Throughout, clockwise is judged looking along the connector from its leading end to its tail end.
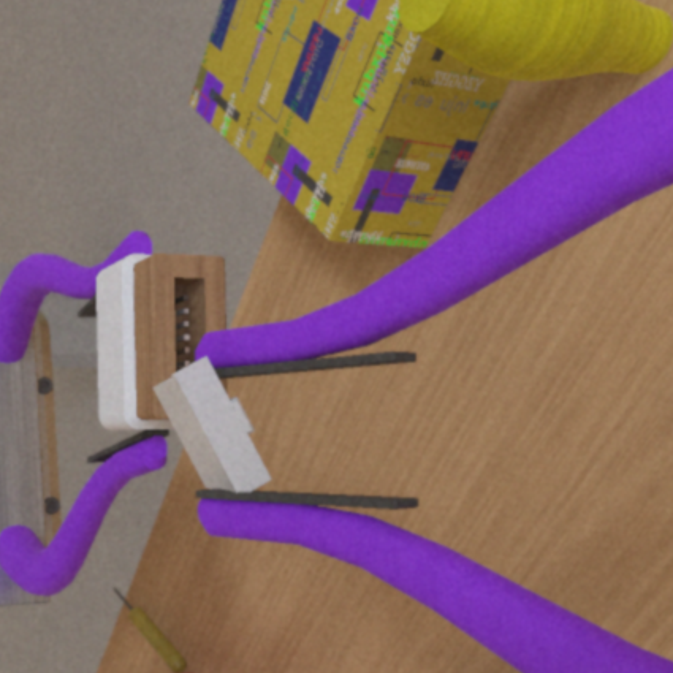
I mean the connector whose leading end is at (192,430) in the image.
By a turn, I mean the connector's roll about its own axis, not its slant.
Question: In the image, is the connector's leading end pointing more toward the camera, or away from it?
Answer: away
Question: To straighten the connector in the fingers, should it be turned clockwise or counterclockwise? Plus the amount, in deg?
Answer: 27° counterclockwise
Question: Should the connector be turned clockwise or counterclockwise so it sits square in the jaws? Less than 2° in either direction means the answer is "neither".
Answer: counterclockwise
